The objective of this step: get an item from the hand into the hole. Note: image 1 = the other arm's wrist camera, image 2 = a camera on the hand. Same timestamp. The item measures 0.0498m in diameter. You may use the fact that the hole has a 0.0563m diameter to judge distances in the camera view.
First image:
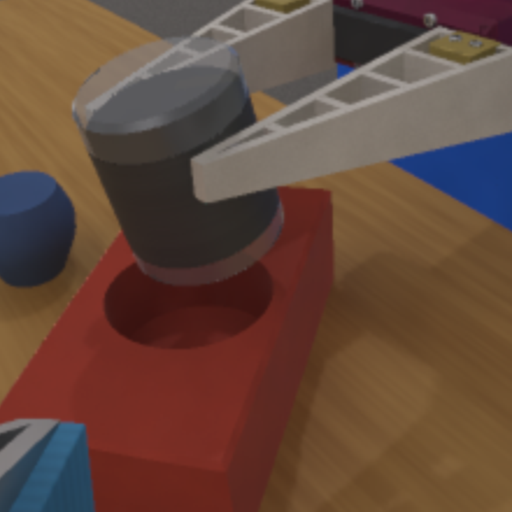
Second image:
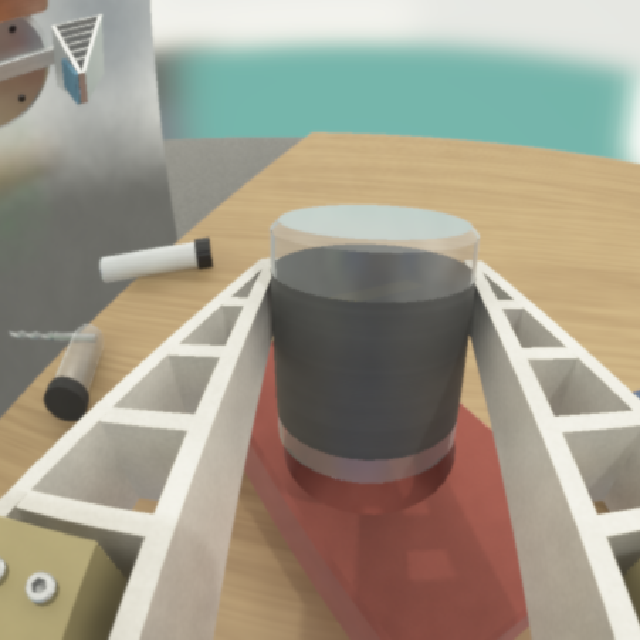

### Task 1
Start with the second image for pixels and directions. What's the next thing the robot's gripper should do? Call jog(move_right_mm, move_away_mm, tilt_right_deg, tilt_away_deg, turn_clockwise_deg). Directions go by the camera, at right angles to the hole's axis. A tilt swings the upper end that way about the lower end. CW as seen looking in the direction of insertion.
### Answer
jog(1.0, 10.8, -1, -12, 0)
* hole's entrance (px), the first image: (187, 292)
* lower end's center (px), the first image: (209, 234)
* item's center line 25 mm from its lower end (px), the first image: (186, 173)
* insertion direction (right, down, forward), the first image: [0.06, 0.85, 0.52]
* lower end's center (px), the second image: (366, 429)
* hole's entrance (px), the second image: (369, 442)
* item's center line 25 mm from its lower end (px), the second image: (370, 351)
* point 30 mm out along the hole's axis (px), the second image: (371, 373)
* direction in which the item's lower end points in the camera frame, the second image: [-0.03, 0.94, 0.34]
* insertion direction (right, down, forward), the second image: [-0.01, 0.85, 0.52]
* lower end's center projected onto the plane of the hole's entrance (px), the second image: (365, 468)
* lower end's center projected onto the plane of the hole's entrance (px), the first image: (215, 279)
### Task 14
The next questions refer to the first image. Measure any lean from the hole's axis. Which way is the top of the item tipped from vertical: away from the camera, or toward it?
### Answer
toward
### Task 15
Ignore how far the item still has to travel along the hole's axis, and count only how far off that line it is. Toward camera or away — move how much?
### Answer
5.0 mm toward the camera.
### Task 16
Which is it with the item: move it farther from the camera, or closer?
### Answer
Move it closer to the camera, 5.0 mm.
